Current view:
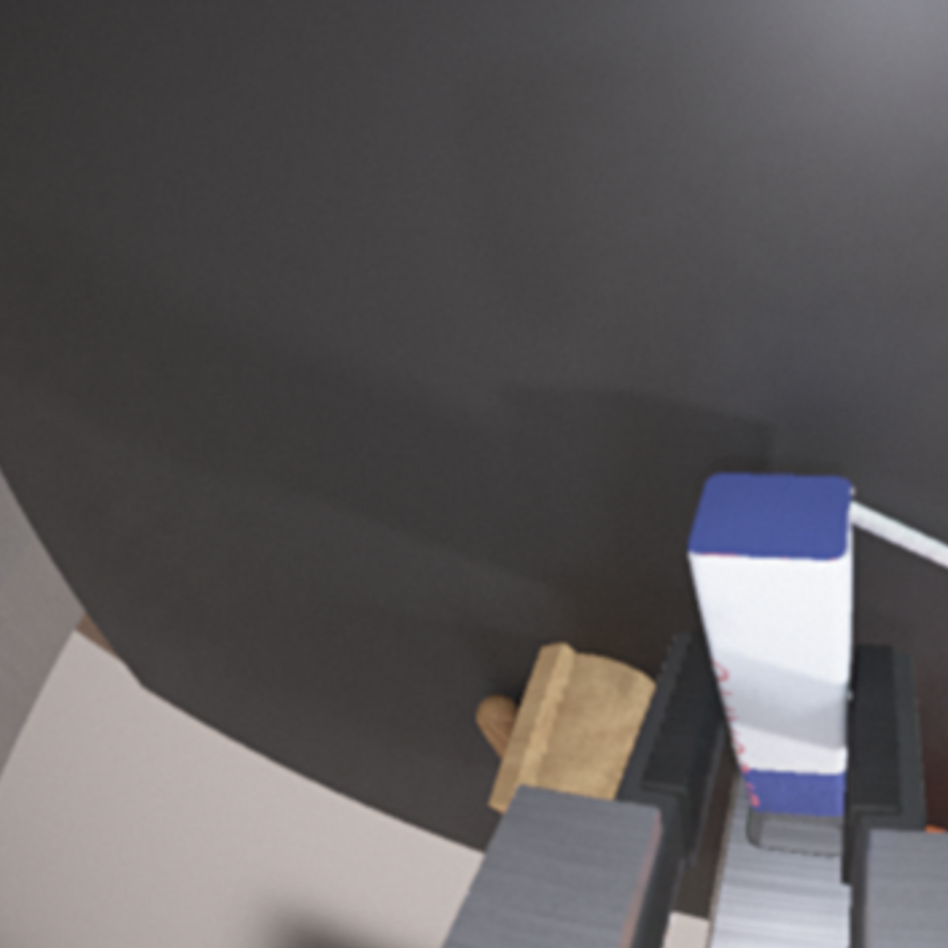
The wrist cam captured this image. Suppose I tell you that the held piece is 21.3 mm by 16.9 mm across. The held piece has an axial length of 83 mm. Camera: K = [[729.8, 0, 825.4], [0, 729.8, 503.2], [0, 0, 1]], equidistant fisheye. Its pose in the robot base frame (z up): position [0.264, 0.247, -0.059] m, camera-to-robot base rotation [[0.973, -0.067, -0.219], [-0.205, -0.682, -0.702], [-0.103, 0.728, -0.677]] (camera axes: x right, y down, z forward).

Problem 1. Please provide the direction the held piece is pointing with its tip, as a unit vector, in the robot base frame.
[-0.18, -0.98, 0.08]

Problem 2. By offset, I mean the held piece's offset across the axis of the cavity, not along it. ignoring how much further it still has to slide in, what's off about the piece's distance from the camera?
it's too close

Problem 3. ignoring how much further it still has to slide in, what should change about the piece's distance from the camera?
make it farther

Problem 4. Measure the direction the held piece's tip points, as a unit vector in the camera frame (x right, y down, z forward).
[0.02, 0.74, 0.68]

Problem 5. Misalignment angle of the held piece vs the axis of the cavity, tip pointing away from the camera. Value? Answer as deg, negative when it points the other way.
-4.7

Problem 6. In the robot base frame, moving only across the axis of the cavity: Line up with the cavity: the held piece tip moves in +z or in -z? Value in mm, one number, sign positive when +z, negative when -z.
-2

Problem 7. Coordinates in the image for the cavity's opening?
[800, 813]

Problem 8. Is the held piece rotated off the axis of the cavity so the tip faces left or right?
Right

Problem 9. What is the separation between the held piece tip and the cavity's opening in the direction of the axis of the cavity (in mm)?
30

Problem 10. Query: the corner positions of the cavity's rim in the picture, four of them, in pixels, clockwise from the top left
[757, 771], [852, 782], [844, 856], [745, 844]

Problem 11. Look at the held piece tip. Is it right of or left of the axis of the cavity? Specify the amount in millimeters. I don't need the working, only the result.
0 mm

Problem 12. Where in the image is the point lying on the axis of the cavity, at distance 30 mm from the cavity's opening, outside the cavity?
[800, 772]

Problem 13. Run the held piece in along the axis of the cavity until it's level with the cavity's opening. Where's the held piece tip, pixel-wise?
[799, 820]

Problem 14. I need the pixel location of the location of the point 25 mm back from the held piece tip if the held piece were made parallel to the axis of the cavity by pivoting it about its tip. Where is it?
[799, 735]

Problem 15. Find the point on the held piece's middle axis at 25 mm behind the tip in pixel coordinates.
[793, 726]

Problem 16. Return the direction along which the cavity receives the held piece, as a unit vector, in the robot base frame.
[-0.24, -0.97, 0.00]

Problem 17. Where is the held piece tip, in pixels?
[799, 780]
